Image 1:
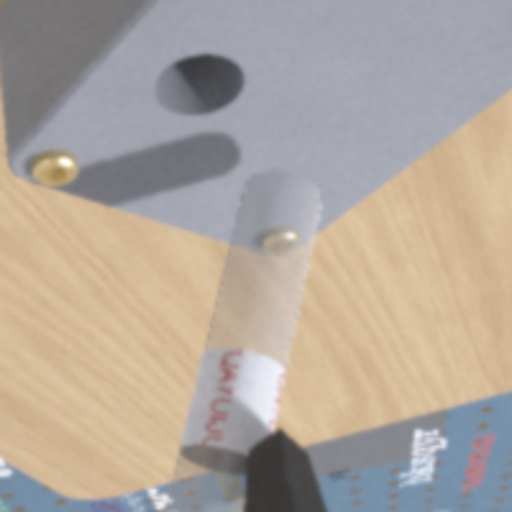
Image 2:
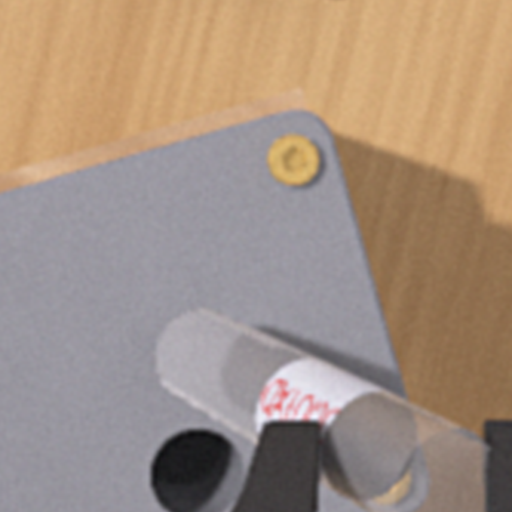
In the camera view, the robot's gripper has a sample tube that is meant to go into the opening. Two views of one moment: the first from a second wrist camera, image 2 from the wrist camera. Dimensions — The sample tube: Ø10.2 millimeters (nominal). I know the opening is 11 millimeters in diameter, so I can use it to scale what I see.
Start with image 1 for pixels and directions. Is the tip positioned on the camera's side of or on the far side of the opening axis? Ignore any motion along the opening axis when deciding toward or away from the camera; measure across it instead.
far side
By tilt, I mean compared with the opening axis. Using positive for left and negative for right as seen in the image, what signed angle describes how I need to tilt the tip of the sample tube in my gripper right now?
21°
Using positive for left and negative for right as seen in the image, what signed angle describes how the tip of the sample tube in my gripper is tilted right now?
-21°
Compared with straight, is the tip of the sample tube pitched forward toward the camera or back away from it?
The tip is pitched forward toward the camera.
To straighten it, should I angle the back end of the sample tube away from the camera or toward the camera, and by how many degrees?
Toward the camera, 2 degrees
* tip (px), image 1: [283, 190]
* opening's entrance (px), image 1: [199, 85]
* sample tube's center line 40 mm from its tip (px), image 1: [215, 487]
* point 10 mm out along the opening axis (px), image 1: [211, 154]
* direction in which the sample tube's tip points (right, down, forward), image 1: [0.22, -0.93, 0.30]
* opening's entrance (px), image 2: [197, 474]
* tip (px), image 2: [194, 352]
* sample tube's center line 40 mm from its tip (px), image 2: [390, 457]
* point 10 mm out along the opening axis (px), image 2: [206, 491]
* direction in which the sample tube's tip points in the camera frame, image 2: [-0.54, -0.24, 0.81]
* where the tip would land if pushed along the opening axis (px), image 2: [187, 344]
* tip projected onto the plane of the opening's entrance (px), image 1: [273, 137]
